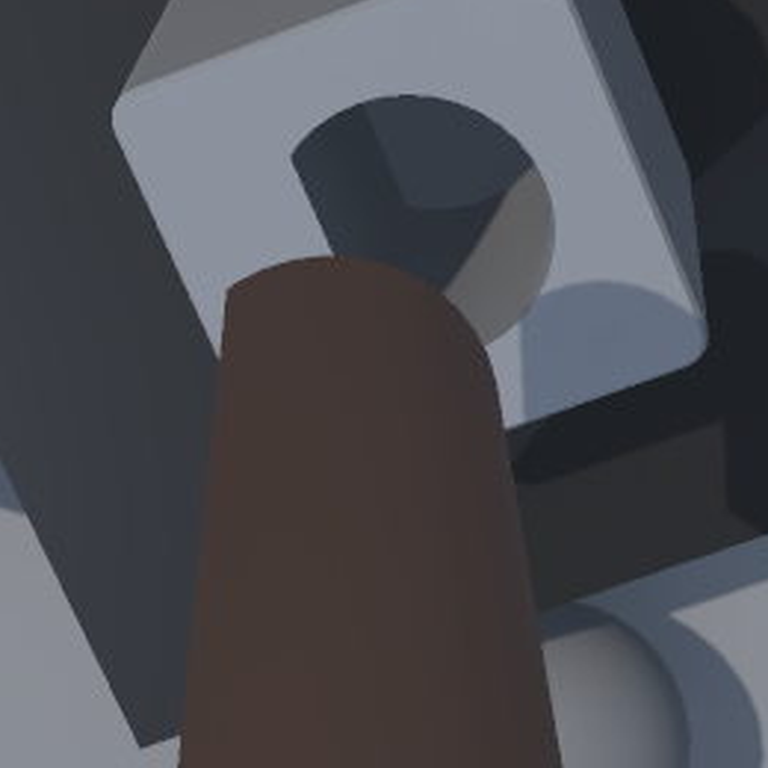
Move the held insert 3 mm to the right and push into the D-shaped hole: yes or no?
No. Tilt the held insert's back end 5° to the left and 4° further from the camera, pivoting on its tip. Roll it 20° anticlockwise, as seen from its back end. Then make that move, and guide it straight in.
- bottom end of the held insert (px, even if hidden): (330, 408)
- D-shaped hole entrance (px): (411, 231)
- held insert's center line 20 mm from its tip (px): (331, 566)
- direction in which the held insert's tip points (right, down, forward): [-0.06, -0.21, 0.98]
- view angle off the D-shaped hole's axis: 22°
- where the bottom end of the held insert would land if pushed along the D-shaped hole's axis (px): (370, 217)
